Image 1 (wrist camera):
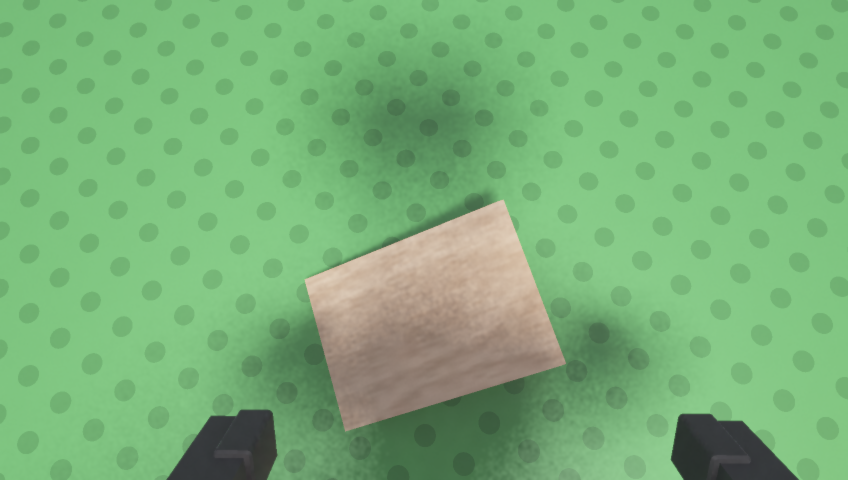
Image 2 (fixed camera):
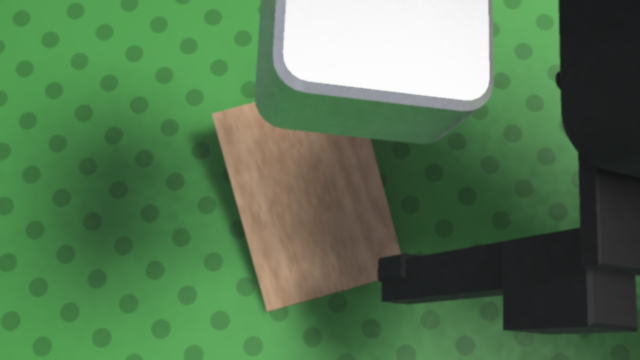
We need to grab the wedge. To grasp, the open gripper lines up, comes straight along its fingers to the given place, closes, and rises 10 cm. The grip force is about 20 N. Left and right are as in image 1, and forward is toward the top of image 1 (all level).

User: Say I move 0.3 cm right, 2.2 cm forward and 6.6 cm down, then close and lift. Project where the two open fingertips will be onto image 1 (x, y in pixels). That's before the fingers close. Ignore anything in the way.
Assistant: (343, 341) and (588, 343)

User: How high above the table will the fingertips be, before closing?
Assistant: 0.4 cm

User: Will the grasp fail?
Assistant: Yes.

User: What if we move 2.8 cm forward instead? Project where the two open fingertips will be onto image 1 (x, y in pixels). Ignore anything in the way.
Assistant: (283, 313) and (659, 315)

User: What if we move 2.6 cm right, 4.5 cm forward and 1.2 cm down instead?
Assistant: (392, 254) and (725, 255)

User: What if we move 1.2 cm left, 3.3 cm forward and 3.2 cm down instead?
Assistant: (278, 303) and (572, 305)
